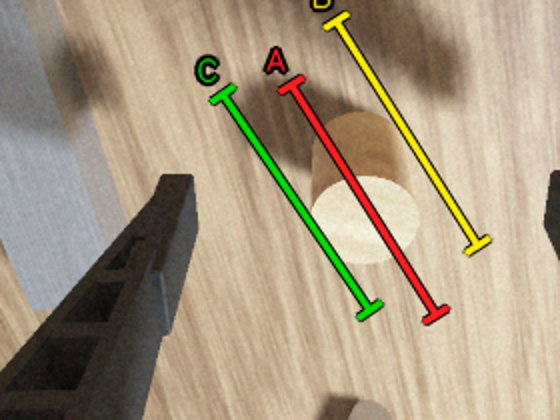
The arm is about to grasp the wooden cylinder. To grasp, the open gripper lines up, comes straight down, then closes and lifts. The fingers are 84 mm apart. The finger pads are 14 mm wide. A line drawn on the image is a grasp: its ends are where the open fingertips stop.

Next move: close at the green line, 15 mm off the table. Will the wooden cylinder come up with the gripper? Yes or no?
No
